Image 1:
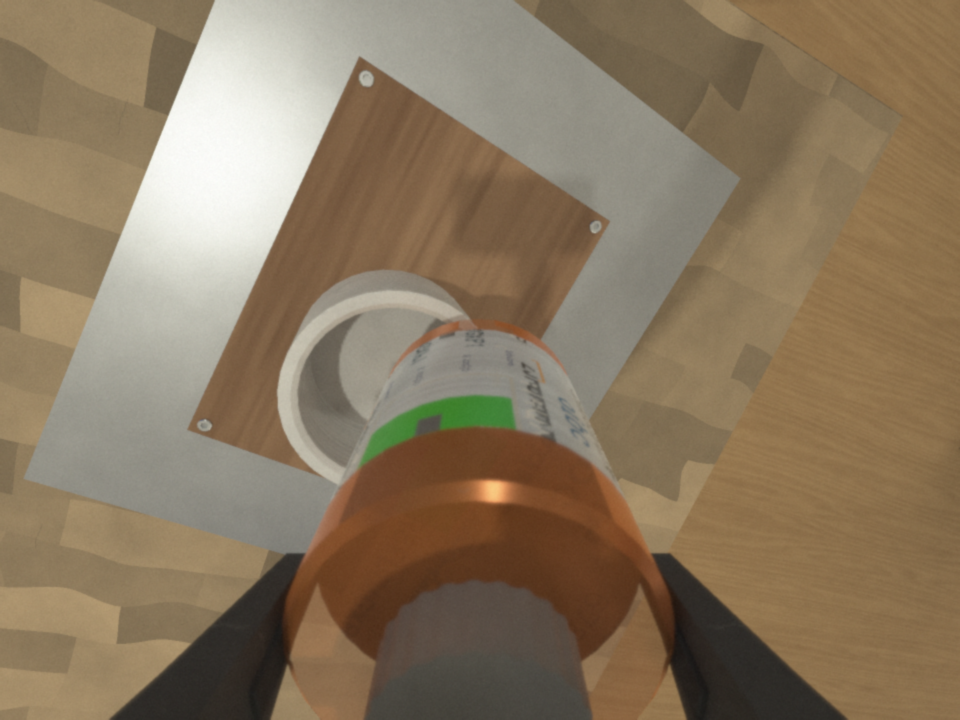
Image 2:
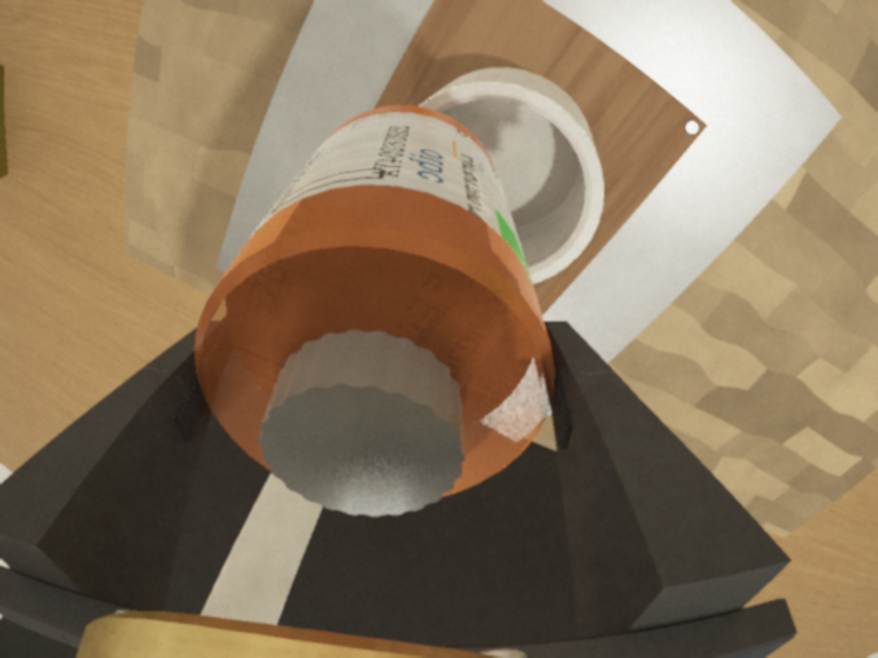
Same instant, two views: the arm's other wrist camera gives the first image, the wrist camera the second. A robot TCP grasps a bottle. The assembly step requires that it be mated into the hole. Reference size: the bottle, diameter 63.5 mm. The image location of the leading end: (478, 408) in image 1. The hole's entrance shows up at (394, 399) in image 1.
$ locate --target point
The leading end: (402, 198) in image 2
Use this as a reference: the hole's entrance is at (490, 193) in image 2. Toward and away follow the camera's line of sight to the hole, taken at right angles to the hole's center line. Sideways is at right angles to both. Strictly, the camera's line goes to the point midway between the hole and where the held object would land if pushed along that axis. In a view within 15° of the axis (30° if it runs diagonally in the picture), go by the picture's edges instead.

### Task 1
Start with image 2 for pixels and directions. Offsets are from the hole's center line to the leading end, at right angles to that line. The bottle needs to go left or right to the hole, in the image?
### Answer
Right
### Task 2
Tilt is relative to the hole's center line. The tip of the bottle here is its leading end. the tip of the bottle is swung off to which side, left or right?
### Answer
left
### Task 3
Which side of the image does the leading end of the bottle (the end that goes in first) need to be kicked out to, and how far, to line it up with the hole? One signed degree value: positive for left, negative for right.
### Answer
-11°
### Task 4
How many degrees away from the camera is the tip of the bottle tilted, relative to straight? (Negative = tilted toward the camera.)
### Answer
6°
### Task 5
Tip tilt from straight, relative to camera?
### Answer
6° away from the camera.
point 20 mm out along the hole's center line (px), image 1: (397, 424)
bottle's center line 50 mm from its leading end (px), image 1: (478, 495)
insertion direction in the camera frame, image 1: [-0.21, -0.31, 0.93]
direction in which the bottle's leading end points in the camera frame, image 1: [0.00, -0.32, 0.95]
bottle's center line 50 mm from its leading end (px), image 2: (389, 273)
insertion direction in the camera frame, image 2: [0.21, -0.58, 0.78]
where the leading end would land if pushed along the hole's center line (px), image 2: (412, 185)
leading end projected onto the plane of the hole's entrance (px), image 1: (471, 394)
